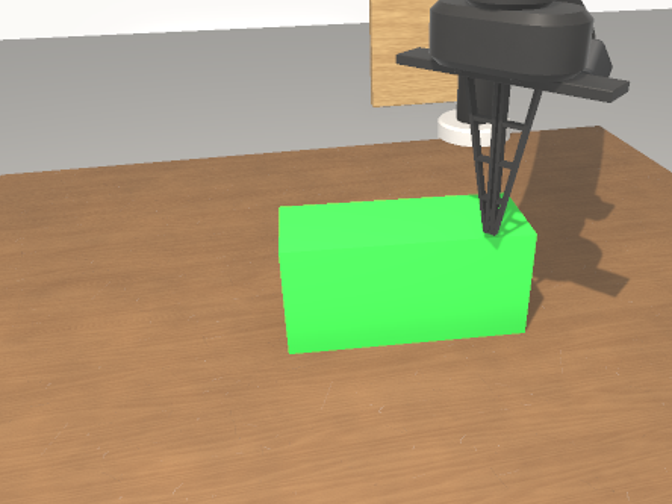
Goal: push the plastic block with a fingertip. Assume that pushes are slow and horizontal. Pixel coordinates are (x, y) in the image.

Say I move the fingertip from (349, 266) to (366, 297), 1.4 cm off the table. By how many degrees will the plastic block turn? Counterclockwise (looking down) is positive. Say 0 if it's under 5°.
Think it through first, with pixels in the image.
In the image, it goes mostly down.
The center of mass is at (402, 270). Projected to the push's height, it's at (402, 299).
The push's line passes left of the center of mass.
Pushing down, left of the center of mass, turns it counterclockwise.
Answer: 18
